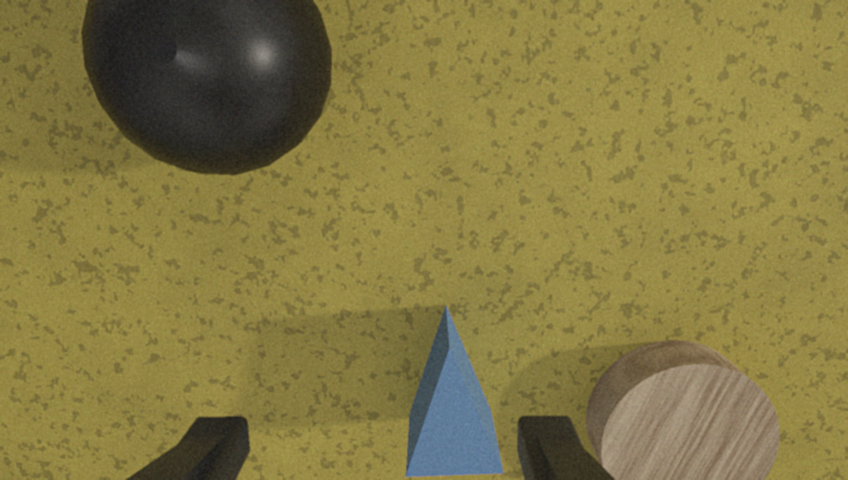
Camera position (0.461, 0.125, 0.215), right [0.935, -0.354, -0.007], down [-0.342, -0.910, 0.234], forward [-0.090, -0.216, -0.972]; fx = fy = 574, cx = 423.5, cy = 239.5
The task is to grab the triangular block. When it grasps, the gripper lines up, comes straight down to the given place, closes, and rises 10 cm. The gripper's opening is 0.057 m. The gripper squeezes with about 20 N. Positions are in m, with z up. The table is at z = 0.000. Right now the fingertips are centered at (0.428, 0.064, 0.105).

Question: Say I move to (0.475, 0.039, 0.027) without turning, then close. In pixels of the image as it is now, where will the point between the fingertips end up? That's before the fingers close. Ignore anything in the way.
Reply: (552, 325)

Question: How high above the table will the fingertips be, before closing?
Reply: 0.027 m

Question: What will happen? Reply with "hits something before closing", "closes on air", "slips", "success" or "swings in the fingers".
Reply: hits something before closing

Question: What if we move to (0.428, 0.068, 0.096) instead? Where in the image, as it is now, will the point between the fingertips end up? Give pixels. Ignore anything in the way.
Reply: (380, 398)

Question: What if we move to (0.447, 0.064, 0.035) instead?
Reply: (453, 295)
